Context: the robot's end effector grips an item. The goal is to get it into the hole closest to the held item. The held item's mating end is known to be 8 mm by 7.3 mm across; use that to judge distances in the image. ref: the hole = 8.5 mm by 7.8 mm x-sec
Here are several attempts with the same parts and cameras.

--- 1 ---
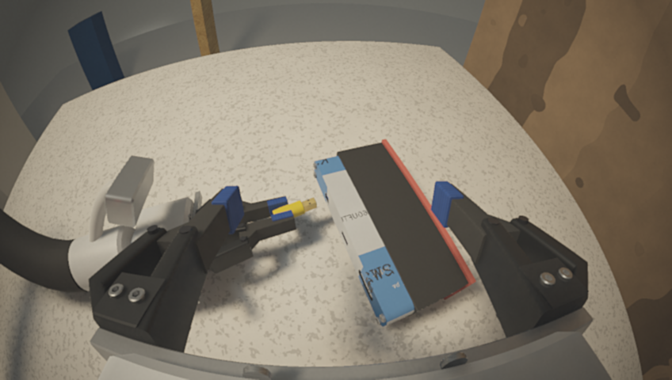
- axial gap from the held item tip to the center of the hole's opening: 10.8 mm

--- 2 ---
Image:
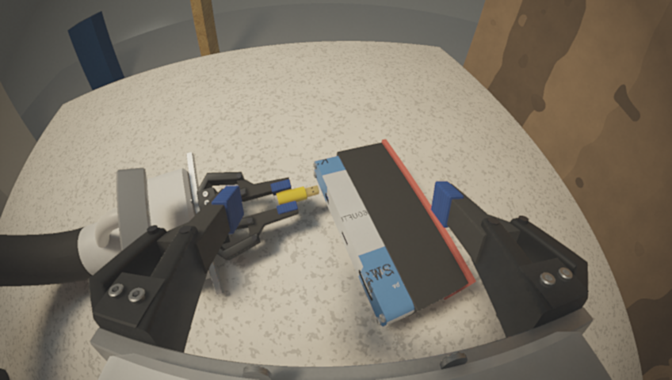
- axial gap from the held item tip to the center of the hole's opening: 4.0 mm

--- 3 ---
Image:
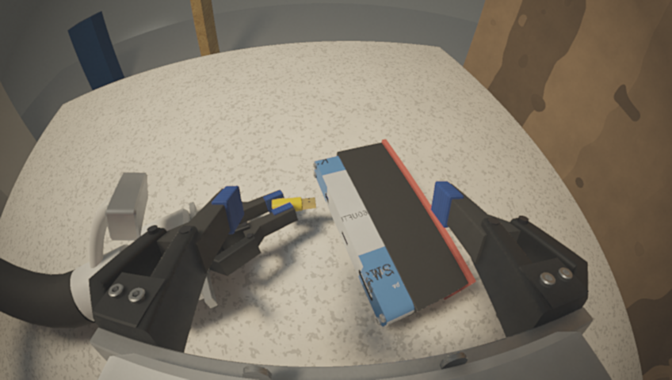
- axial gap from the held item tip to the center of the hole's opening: 10.5 mm

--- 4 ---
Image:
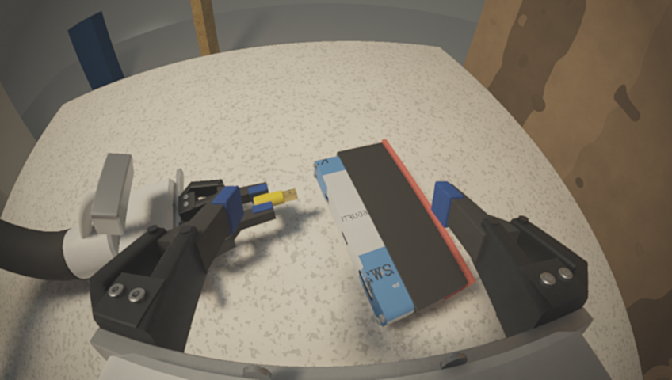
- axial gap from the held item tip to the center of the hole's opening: 24.3 mm

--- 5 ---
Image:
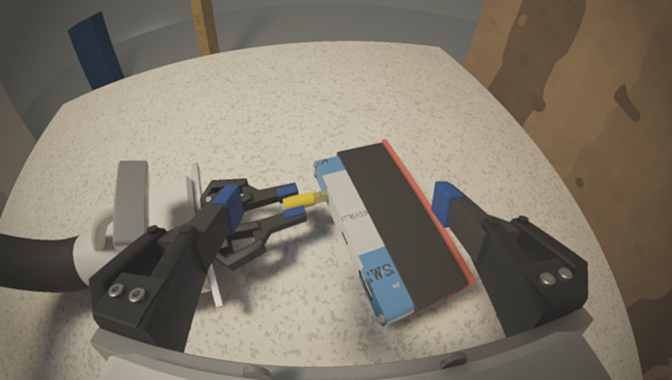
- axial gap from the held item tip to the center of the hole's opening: 0.2 mm

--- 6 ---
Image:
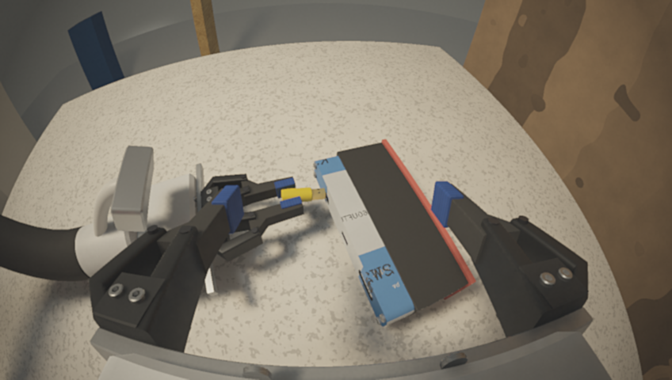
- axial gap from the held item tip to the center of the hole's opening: 0.8 mm

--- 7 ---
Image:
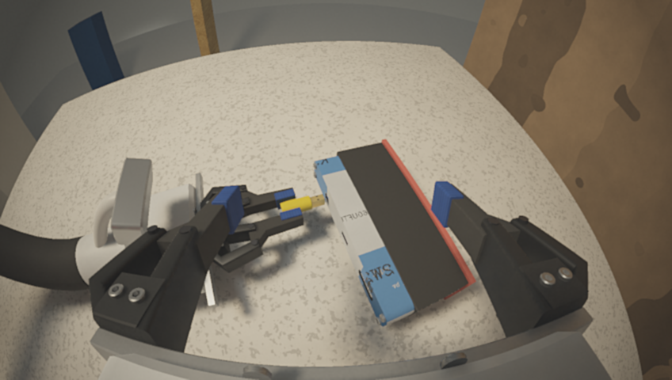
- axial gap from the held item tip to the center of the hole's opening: 3.1 mm

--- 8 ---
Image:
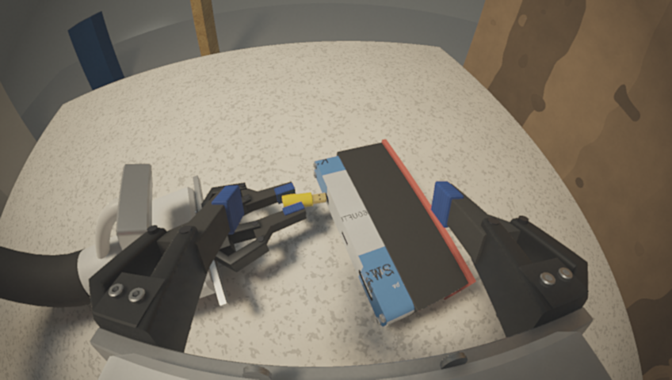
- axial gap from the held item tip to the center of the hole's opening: 0.9 mm
